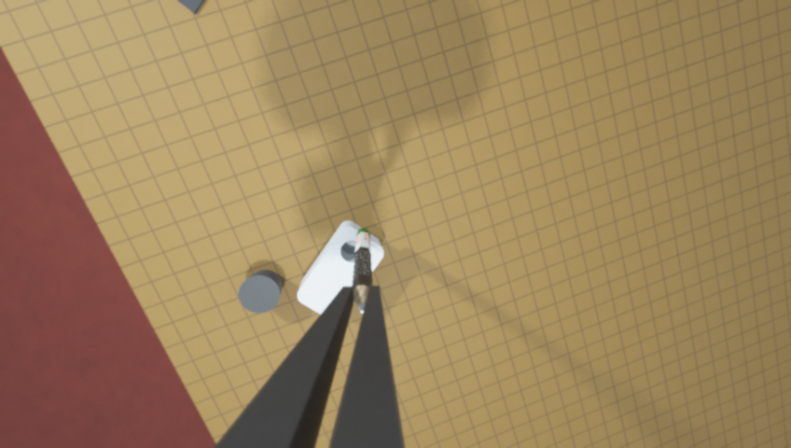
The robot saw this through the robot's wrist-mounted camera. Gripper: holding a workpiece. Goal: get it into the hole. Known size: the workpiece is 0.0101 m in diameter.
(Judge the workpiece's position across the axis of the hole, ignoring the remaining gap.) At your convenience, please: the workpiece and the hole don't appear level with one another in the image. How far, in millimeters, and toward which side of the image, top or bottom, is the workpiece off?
Toward the top, 14.1 mm

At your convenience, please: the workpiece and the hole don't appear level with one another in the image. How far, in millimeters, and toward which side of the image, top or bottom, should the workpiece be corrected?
Toward the bottom, 14.1 mm

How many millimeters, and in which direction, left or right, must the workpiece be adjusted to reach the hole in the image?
8.8 mm, left

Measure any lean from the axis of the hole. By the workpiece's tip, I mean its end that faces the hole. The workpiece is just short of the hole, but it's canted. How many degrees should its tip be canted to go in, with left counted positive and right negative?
+3°

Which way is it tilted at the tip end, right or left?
right

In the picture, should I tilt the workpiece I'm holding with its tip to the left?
Yes

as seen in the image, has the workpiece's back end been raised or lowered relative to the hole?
it's been lowered.

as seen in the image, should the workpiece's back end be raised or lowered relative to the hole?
it should be raised.
